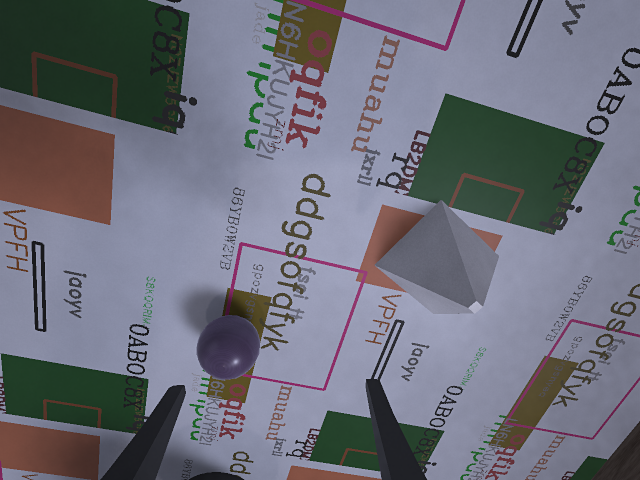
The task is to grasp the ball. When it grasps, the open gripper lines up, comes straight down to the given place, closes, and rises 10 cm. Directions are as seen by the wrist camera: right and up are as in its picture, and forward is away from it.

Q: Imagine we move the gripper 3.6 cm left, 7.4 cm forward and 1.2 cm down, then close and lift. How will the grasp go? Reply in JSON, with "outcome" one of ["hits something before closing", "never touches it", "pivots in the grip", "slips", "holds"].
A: {"outcome": "holds"}

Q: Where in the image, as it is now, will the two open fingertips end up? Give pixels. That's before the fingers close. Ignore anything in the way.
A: (173, 352) and (283, 349)

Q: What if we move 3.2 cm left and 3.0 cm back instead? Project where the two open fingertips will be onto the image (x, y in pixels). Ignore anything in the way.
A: (9, 442) and (256, 433)

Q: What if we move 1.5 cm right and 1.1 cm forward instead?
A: (238, 376) and (402, 371)

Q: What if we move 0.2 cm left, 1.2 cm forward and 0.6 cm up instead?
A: (192, 359) and (355, 354)

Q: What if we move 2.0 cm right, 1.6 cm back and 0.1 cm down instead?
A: (231, 413) and (438, 406)

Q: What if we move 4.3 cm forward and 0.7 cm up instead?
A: (222, 333) and (353, 329)

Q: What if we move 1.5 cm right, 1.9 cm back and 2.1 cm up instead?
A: (209, 345) and (424, 338)
